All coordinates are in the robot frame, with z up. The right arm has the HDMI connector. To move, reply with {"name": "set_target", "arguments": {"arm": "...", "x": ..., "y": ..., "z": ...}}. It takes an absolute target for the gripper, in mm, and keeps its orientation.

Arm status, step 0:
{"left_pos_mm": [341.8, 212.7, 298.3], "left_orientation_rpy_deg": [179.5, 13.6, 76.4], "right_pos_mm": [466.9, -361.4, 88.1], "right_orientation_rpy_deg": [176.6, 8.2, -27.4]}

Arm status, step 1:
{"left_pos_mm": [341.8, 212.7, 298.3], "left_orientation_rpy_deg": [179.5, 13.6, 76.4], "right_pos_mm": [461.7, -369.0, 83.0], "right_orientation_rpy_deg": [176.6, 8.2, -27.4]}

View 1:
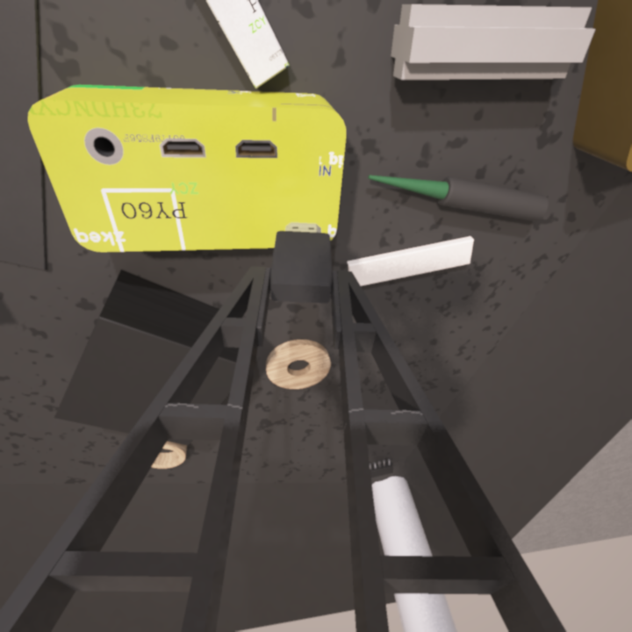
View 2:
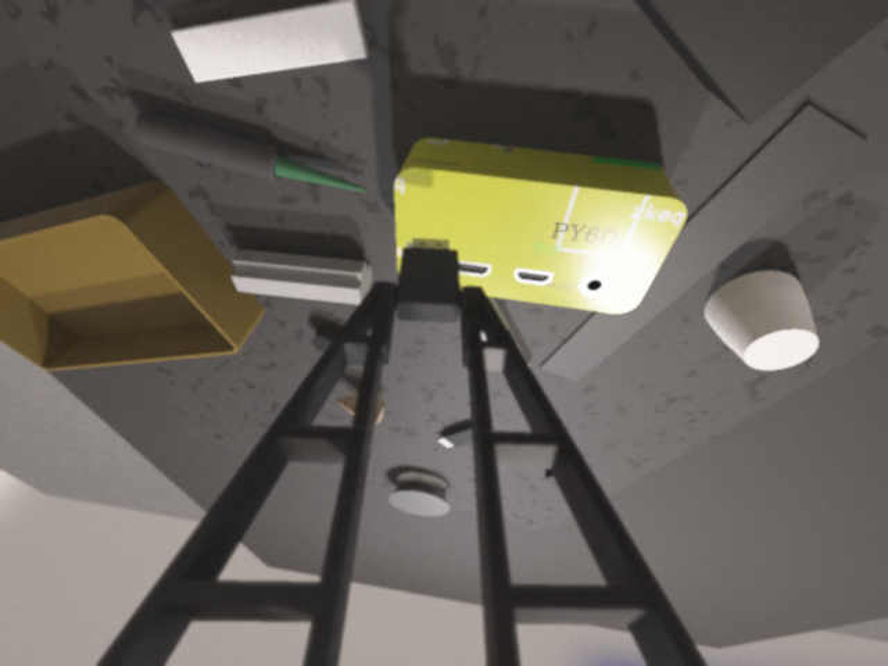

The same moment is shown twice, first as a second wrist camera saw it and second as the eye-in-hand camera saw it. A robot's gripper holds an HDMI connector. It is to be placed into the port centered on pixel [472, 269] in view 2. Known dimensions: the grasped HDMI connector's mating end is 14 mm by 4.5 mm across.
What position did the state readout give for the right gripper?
[461.7, -369.0, 83.0]

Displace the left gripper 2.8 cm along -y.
{"name": "set_target", "arguments": {"arm": "left", "x": 341.8, "y": 184.7, "z": 298.3}}
